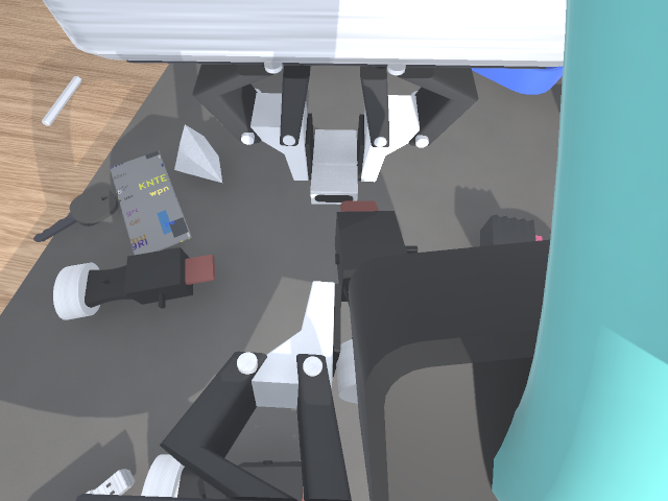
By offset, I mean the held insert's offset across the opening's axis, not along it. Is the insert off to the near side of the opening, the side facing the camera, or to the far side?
far

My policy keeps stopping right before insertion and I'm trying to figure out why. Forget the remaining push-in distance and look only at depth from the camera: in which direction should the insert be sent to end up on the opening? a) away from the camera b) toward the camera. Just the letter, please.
b

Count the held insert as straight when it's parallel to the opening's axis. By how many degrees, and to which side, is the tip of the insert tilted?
6° to the left

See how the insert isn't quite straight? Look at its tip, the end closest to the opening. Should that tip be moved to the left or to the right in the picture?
Right

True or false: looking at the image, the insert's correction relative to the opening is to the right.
False

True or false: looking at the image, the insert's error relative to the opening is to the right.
True

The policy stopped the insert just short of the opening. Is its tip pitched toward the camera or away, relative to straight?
Its tip is pitched away from the camera.

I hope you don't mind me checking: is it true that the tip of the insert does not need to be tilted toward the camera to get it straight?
No

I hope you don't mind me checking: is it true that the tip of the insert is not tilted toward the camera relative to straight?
Yes
